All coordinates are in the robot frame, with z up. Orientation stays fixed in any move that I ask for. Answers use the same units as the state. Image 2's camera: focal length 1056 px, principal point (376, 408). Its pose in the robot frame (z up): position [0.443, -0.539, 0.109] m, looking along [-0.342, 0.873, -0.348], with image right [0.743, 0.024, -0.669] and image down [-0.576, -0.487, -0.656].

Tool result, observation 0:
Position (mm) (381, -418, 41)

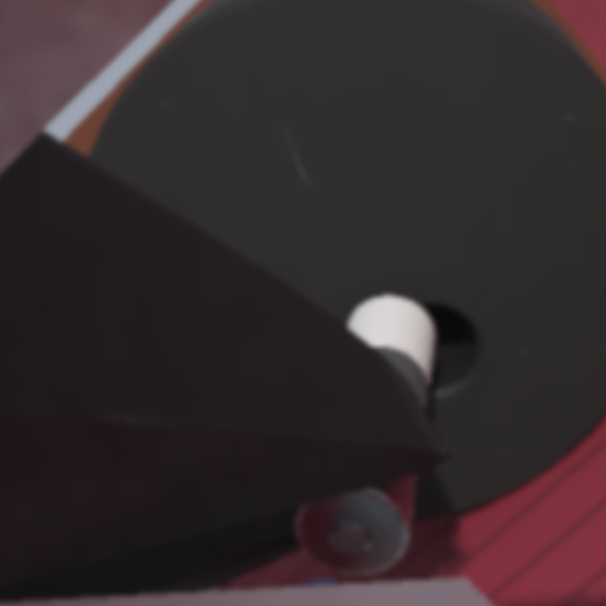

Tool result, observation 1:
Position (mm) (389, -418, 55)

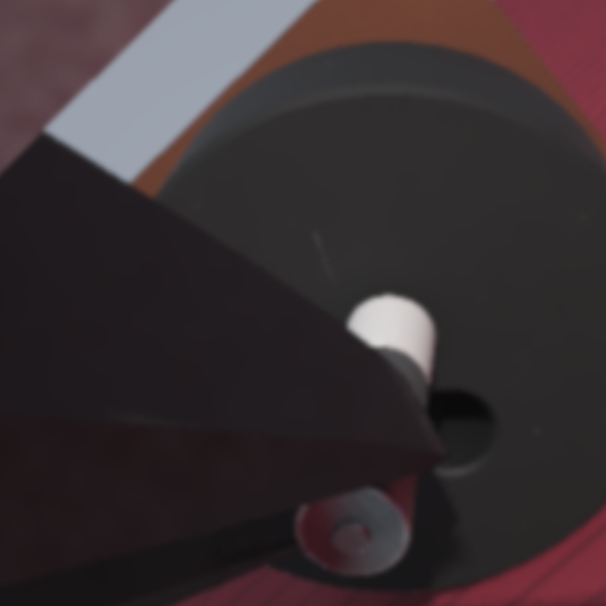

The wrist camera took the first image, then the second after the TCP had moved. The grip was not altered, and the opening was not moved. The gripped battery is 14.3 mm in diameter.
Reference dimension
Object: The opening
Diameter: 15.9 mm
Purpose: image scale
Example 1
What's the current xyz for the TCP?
(389, -418, 55)

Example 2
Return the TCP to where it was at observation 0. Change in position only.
(-8, 0, -14)
